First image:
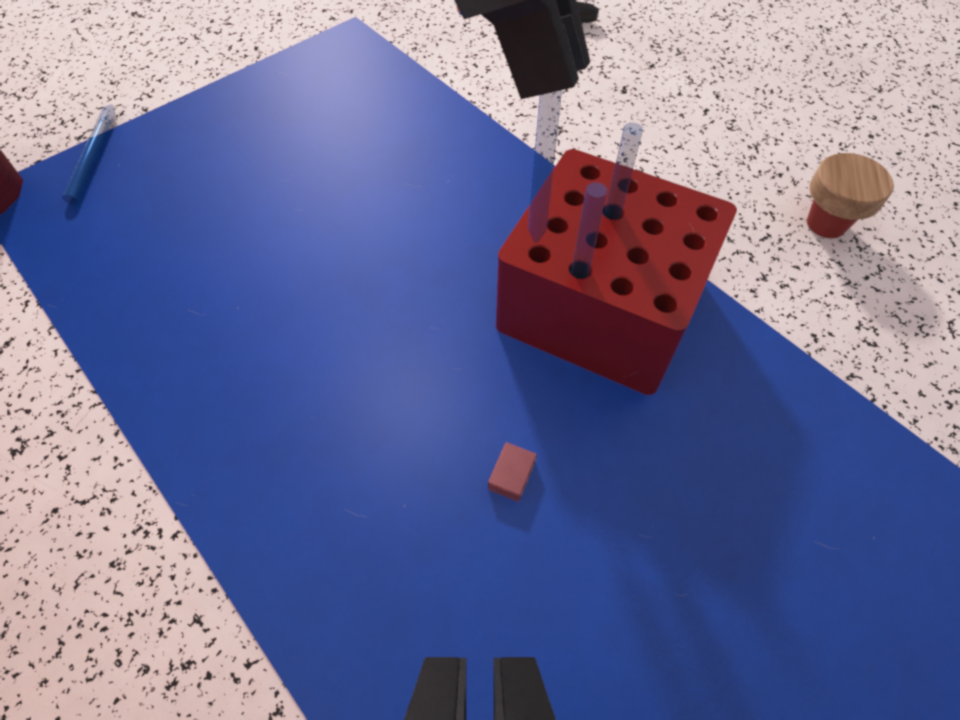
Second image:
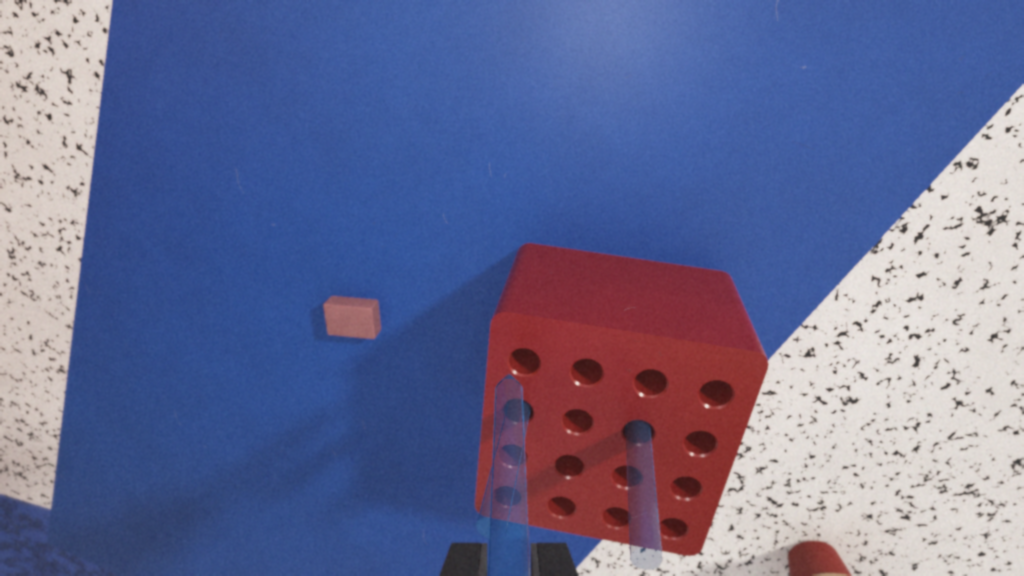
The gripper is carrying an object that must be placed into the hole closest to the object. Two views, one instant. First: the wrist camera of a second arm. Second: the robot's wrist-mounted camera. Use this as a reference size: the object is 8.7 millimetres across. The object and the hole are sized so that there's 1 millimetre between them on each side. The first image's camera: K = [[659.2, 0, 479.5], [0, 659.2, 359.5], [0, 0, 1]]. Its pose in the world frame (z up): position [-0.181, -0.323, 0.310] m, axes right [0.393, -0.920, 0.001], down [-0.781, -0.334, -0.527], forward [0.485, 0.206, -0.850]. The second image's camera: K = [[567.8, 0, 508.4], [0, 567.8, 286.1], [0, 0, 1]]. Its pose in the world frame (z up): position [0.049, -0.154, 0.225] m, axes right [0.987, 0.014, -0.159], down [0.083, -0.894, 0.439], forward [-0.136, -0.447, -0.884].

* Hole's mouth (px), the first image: [539, 253]
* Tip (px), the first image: [536, 241]
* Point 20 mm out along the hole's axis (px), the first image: [543, 225]
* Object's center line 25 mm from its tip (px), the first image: [540, 197]
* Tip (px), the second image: [508, 376]
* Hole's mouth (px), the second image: [524, 362]
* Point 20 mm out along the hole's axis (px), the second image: [515, 398]
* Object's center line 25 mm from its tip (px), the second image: [508, 424]
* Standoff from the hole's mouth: 11.6 mm
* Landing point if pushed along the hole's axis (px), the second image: [514, 357]
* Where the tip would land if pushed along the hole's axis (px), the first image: [534, 257]
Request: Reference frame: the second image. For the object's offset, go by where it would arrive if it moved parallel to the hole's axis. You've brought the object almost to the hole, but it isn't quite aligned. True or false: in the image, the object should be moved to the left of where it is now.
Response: False
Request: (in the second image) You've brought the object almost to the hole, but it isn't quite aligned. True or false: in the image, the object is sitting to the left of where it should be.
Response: True
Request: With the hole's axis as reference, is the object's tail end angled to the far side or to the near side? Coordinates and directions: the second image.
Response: Near side
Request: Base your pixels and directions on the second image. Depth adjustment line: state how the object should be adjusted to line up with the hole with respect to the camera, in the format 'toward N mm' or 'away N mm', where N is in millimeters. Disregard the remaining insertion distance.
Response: away 1.0 mm
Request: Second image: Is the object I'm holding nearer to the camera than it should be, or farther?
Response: It's nearer than it should be.
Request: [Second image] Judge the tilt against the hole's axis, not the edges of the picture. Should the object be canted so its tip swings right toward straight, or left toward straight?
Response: Right
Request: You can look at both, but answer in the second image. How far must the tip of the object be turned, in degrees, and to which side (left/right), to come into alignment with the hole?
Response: 8 degrees, right
